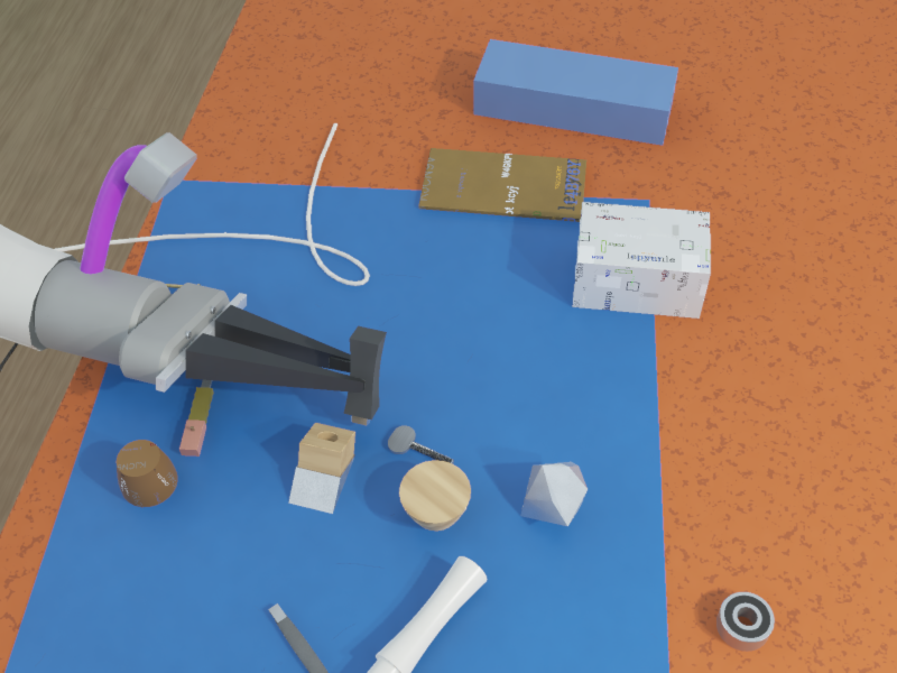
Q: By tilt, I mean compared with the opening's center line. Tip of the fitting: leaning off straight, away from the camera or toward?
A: Away

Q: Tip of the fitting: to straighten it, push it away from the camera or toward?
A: Toward

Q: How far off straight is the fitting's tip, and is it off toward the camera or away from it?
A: 4°, away from the camera

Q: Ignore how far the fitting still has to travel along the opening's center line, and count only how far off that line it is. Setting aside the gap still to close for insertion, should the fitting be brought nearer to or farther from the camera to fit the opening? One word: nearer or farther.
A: nearer

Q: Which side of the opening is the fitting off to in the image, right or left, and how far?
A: Right, 19 mm
